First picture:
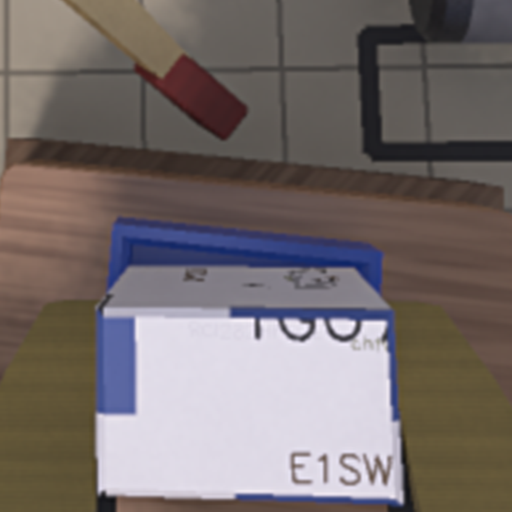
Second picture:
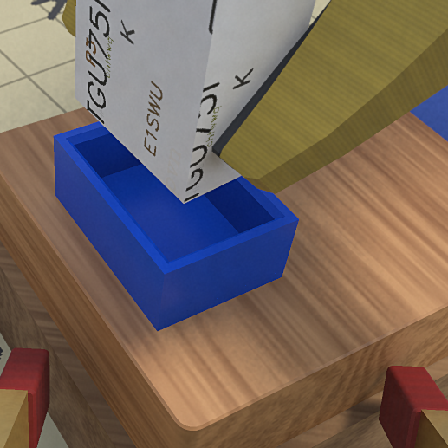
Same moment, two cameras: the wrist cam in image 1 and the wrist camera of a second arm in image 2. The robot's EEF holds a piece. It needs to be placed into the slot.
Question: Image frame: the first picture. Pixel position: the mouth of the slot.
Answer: (239, 334)
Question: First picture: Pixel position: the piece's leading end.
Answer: (242, 336)
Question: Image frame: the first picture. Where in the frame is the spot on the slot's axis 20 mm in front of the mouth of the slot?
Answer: (246, 364)
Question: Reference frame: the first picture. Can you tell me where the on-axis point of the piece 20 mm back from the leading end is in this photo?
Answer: (243, 367)
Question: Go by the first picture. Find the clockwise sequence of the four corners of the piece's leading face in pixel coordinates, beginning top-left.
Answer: (136, 271), (346, 273), (352, 403), (138, 398)
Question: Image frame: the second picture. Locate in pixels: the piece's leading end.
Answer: (170, 132)
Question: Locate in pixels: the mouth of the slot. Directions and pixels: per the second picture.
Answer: (171, 175)
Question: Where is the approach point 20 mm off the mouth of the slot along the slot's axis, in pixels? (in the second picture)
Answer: (183, 71)
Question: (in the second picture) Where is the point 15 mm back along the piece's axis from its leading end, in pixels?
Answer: (181, 49)
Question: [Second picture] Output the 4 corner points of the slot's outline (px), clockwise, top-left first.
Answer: (73, 139), (172, 108), (276, 214), (170, 257)
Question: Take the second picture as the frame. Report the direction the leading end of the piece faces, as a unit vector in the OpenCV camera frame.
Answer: [-0.07, 0.61, 0.79]
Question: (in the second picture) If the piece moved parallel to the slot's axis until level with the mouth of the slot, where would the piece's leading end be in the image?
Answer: (164, 178)
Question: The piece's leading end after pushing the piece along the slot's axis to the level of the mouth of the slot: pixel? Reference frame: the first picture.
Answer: (238, 324)
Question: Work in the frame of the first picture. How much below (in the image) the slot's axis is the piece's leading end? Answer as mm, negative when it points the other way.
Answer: -1.4
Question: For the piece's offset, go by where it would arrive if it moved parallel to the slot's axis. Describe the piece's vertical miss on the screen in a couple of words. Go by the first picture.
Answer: Too far up
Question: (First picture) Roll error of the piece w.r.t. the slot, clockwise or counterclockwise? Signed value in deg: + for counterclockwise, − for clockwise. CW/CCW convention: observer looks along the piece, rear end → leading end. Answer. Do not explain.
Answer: 6
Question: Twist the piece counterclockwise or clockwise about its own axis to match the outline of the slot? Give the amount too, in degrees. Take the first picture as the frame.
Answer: 6° clockwise
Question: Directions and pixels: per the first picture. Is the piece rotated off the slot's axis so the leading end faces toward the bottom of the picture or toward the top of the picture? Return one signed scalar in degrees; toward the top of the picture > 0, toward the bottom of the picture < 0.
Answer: 0
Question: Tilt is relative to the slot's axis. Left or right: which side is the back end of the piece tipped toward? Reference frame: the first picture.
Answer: Left
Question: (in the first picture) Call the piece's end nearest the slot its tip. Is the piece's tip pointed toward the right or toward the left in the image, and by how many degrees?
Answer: Toward the right, 2°
